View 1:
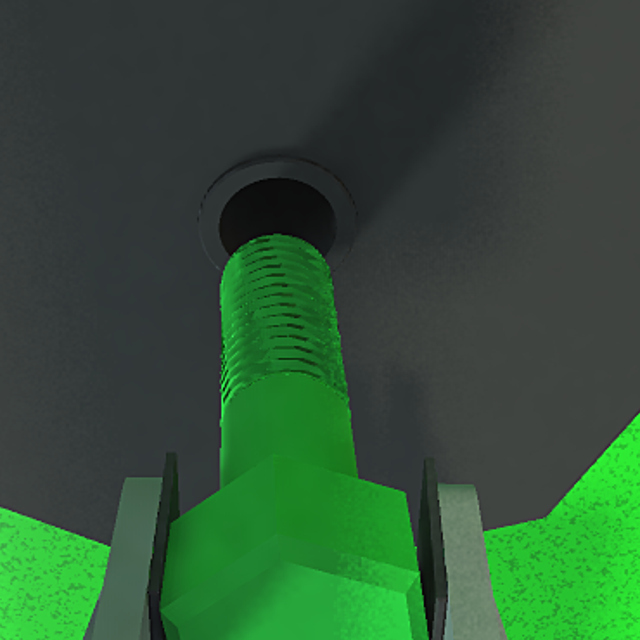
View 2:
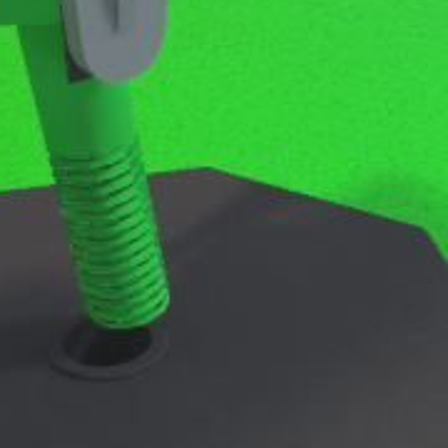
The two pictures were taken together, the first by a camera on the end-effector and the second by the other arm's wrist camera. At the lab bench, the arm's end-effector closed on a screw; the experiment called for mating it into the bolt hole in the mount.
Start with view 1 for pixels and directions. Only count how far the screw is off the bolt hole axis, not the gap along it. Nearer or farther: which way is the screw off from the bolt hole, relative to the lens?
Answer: Farther
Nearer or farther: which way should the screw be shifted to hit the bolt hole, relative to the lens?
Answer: Nearer
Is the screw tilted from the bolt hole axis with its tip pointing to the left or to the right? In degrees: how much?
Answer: 1° left
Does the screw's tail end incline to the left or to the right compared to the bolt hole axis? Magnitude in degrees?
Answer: 1° right
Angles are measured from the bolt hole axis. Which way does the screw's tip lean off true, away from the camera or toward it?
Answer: Away
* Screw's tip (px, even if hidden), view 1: (276, 281)
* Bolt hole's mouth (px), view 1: (277, 228)
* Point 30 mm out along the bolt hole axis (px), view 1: (281, 359)
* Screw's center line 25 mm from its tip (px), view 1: (282, 379)
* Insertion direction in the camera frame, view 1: [-0.03, -0.58, 0.82]
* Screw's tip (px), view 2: (128, 305)
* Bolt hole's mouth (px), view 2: (106, 340)
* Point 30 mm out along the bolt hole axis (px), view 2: (89, 195)
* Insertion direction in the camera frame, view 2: [0.03, 0.78, 0.62]
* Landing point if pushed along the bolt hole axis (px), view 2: (130, 330)
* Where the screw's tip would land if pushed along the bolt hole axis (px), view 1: (275, 258)
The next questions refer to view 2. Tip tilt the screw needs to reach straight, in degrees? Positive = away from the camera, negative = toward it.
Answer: -2°
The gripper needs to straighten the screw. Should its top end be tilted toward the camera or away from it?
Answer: away
